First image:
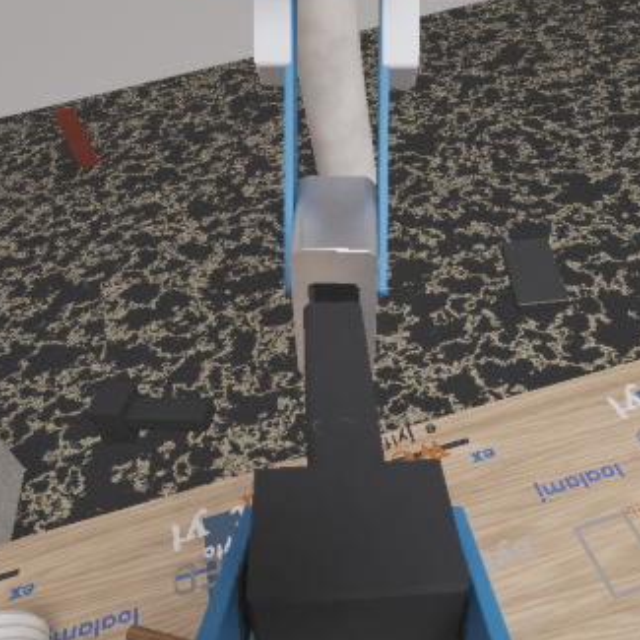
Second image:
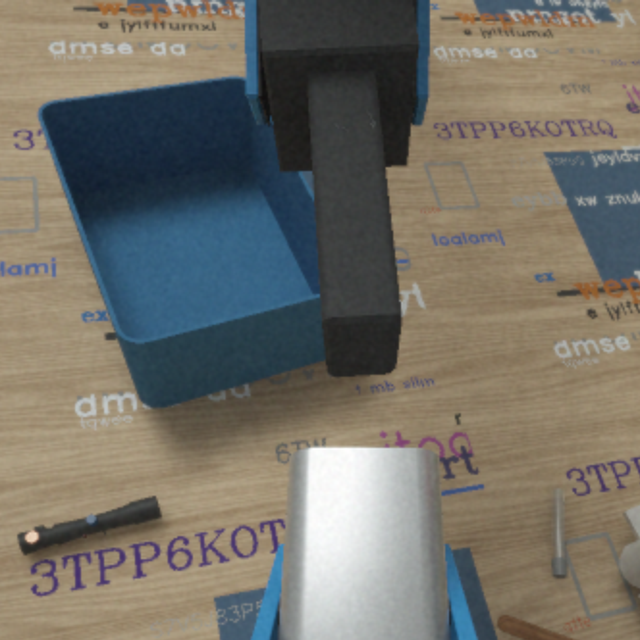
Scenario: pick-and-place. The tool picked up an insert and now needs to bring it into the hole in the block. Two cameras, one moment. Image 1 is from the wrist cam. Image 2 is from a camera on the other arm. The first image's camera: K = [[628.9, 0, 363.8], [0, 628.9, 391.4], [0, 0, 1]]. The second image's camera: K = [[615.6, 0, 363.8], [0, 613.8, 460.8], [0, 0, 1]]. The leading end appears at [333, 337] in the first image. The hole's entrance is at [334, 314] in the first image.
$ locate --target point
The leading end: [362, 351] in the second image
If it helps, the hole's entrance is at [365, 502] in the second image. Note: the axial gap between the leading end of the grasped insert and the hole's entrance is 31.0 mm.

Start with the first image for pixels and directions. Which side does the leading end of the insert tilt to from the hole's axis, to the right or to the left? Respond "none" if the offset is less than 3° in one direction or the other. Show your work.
Leading end at [333, 337]
50 mm back along its center line: [342, 451]
If it were straight, that would be at [328, 469]
The difference has a component of 13.6 px to the right
At about 3.91 px/mm, that's 13.6 / 3.91 = 3.5 mm
Its tail end leans asin(3.5 / 50) = 4° that way, so its leading end points to the left
=> Left

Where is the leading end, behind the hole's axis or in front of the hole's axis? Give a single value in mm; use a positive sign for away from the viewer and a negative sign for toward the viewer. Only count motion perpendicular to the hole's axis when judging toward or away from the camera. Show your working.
The first image: leading end at [333, 337], hole at [334, 314]
The second image: leading end at [362, 351], hole at [365, 502]
Let g be the gap along the axis, d the offset away from the first image's camera, and s the offset to the right in the first image
s ≈ 0.0 mm
In the first image it looks 7.2 mm out along the axis: 0.66 g + 0.76 d = 7.2
In the second image it looks 35.3 mm out along the axis: 0.92 g - 0.39 d - 0.02 s = 35.3
Solving: g = 31.0 mm, d = -17.4 mm
=> -17.4

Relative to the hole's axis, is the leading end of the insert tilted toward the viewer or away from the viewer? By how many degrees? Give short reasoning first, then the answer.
If it were straight, the insert would be seen about 43° from end-on
It's seen about 35° from end-on
Its tail end leans 43 - 35 = 8° toward the viewer, so its leading end points away from the viewer
=> 8° away
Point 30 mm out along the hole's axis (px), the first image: [332, 373]
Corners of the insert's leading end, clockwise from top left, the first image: [307, 304], [357, 302], [357, 367], [311, 370]
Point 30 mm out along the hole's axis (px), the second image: [365, 395]
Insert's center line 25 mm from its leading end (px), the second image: [354, 261]
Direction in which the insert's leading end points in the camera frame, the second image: [0.08, 0.95, -0.32]
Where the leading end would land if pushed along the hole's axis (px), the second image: [362, 471]
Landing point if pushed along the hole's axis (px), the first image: [335, 276]

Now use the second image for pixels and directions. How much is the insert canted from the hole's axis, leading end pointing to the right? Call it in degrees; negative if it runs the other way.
4

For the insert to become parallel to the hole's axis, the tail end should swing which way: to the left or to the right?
Right
